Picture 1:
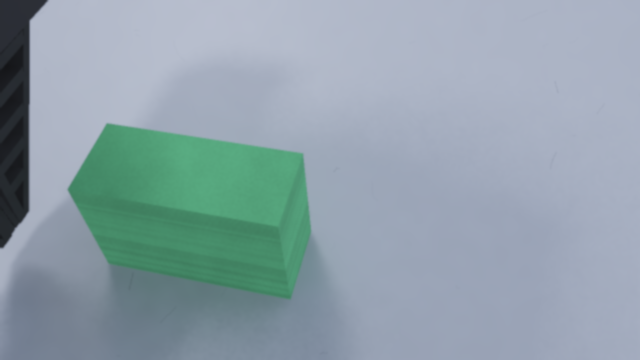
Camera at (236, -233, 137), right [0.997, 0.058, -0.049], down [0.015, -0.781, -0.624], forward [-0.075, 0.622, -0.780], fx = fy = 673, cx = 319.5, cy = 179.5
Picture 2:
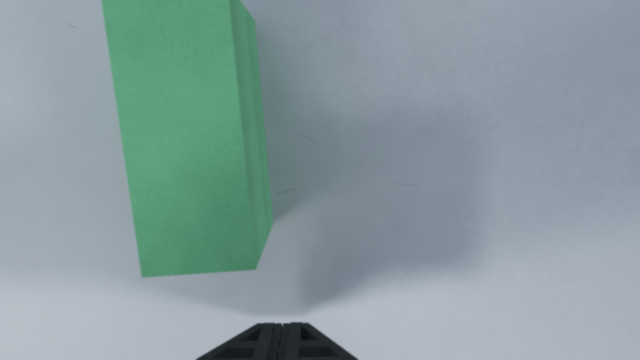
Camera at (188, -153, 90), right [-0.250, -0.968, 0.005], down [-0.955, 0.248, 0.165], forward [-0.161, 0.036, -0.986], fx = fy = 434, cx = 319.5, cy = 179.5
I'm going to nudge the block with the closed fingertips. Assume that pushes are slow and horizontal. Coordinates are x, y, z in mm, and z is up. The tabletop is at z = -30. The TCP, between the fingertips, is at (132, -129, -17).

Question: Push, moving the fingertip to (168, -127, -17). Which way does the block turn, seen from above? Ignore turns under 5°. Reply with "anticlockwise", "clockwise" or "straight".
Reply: straight
